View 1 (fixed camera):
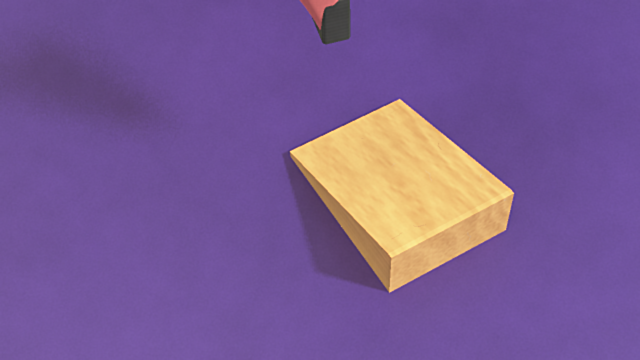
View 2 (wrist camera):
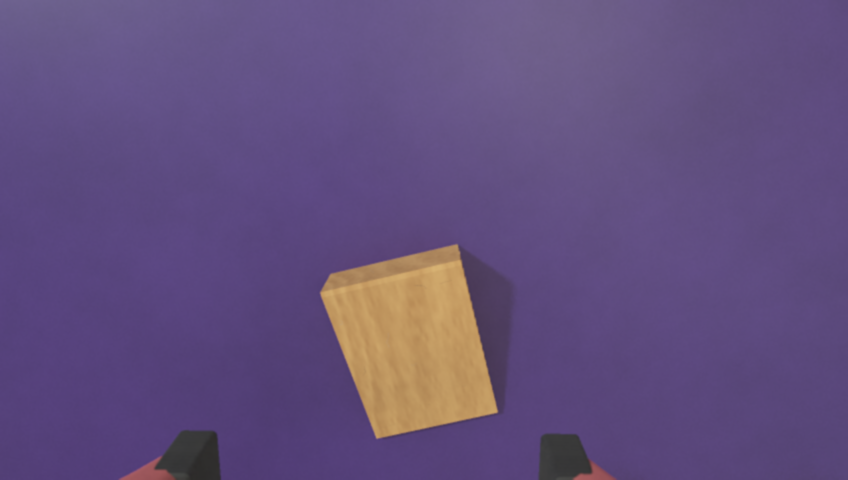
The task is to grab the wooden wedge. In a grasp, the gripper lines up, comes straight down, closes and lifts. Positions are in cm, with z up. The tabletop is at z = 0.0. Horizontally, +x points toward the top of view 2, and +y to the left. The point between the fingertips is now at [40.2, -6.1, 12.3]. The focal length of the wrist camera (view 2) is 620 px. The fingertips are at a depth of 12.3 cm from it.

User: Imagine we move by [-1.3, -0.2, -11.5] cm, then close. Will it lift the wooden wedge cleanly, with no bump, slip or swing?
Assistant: Yes.

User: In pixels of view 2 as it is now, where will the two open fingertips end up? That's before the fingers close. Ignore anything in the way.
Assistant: [327, 322] and [491, 323]

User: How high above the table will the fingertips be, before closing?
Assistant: 0.8 cm
